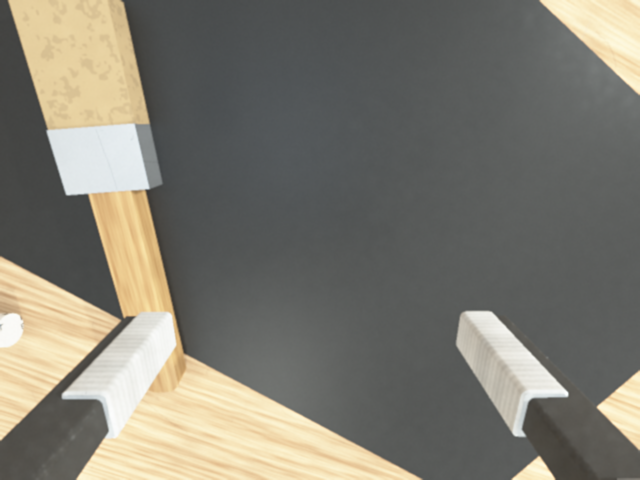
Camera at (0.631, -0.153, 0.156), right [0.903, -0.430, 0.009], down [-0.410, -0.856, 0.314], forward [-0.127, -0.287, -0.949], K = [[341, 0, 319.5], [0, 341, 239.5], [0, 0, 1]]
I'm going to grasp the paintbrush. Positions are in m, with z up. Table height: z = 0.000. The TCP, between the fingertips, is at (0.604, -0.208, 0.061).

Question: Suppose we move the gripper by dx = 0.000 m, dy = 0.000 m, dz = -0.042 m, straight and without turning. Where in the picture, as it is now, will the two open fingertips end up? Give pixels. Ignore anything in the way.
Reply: (212, 275) and (420, 274)

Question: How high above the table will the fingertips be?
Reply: 0.019 m

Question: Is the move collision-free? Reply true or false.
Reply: true

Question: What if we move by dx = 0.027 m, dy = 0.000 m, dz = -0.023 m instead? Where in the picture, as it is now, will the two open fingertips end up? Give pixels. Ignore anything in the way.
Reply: (261, 267) and (503, 267)

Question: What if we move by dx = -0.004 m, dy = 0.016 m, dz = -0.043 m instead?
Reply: (186, 246) and (398, 247)
